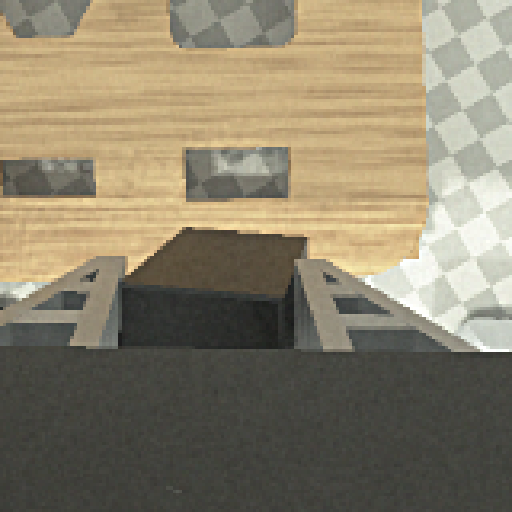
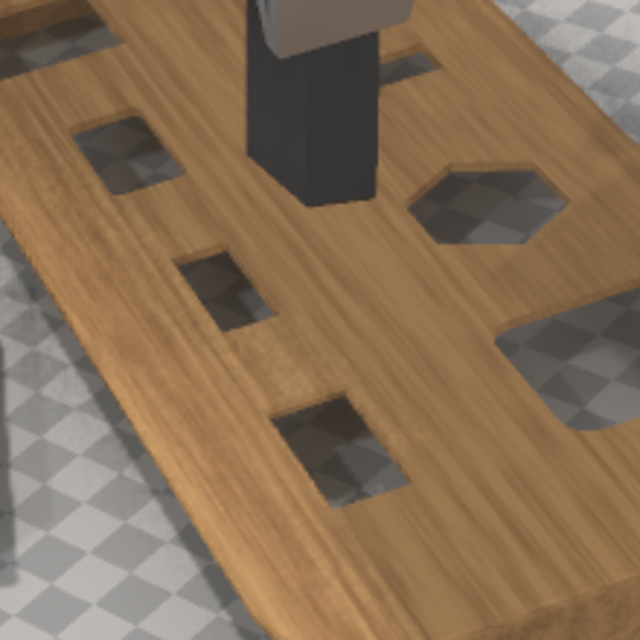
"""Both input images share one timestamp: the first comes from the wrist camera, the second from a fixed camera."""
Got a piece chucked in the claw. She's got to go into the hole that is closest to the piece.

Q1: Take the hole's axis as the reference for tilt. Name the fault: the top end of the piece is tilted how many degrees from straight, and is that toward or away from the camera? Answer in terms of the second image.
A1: 14 degrees away from the camera
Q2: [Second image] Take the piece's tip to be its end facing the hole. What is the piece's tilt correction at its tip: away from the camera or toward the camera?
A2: The tip needs 14° away from the camera.
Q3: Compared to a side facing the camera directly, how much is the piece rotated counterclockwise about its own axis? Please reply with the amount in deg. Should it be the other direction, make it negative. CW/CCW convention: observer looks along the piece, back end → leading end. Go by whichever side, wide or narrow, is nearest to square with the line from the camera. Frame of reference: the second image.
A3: 21
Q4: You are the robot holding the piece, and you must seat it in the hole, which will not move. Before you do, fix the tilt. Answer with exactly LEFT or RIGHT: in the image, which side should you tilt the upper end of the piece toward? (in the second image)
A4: LEFT
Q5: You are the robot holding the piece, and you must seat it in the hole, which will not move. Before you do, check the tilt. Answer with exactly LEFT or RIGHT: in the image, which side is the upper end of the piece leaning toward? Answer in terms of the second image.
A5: RIGHT
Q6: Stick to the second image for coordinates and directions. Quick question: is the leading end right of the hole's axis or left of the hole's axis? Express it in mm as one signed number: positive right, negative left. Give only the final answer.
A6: 0
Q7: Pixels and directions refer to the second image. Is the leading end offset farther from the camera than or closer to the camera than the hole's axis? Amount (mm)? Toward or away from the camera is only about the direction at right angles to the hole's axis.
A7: 0 mm
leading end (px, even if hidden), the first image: x=245, y=260
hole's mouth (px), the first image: x=236, y=175
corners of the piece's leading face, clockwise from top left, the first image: x=188, y=230, x=305, y=238, x=306, y=292, x=187, y=282
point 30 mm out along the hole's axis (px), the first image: x=242, y=226
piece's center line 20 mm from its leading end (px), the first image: x=224, y=292
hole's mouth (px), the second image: x=338, y=444
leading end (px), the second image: x=310, y=179
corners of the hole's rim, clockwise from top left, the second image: x=266, y=411, x=343, y=386, x=413, y=479, x=332, y=506
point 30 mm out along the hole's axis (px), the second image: x=321, y=268
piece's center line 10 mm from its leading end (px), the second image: x=310, y=104
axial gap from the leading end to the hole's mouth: 44 mm
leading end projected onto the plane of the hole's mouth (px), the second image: x=335, y=445
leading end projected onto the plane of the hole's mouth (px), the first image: x=236, y=177
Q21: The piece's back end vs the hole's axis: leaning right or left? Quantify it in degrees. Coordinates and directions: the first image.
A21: 11° left
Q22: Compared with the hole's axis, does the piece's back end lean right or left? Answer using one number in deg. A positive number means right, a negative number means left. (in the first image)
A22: -11
